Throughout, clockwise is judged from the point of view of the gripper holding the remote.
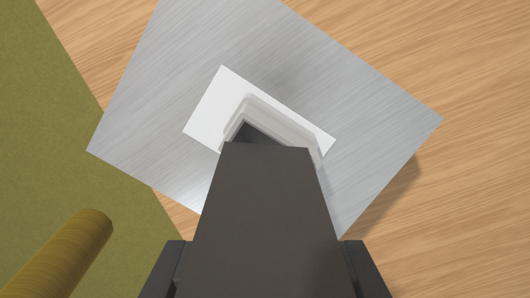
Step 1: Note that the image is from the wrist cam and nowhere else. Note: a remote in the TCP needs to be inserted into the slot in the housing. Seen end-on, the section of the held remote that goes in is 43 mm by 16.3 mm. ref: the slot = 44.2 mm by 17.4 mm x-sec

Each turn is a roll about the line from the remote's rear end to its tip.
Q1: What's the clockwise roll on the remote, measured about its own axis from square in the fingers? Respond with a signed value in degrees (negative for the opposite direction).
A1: 5
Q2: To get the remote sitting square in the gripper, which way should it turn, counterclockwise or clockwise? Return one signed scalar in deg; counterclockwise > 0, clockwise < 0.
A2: 5
